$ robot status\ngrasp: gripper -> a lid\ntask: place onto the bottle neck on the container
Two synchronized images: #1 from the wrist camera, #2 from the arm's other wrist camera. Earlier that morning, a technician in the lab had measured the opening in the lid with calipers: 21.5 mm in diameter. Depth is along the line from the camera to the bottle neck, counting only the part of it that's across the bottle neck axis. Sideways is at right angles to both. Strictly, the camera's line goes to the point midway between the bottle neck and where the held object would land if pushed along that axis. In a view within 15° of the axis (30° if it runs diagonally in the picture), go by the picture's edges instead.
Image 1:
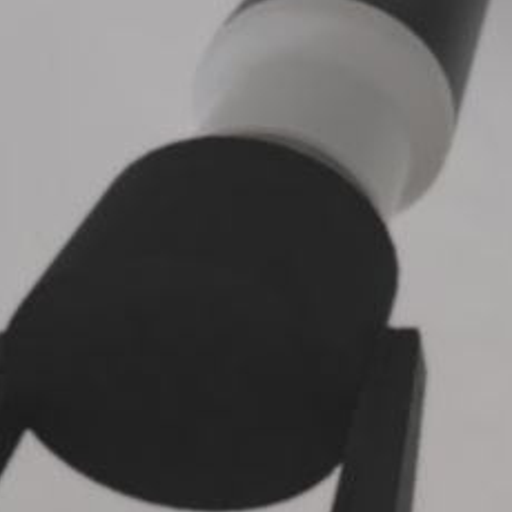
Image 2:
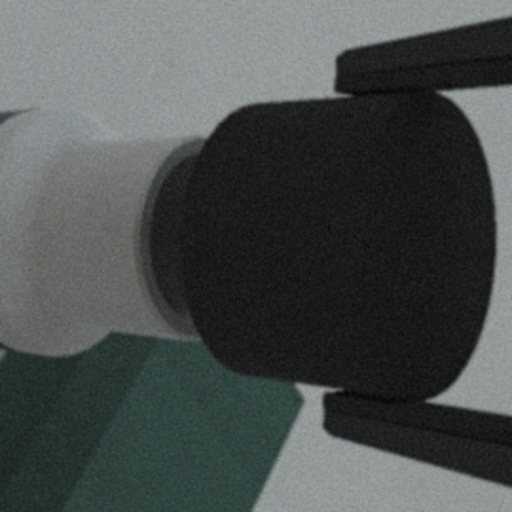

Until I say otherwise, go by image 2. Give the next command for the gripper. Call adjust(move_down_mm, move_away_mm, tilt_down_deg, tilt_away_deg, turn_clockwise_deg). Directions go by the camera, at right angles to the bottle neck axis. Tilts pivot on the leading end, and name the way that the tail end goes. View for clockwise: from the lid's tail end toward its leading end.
adjust(0.0, -0.4, 0, 0, 0)
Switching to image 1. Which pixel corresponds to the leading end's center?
(250, 260)
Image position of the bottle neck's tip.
(271, 223)
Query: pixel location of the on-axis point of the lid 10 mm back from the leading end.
(209, 341)
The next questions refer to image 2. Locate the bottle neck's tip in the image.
(202, 238)
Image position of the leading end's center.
(259, 239)
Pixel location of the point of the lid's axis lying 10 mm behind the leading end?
(364, 243)
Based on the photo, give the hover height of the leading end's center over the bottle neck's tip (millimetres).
5.9
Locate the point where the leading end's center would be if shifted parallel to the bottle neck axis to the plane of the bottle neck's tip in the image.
(204, 237)
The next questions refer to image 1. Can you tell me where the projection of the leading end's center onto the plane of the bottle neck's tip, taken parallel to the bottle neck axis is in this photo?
(270, 219)
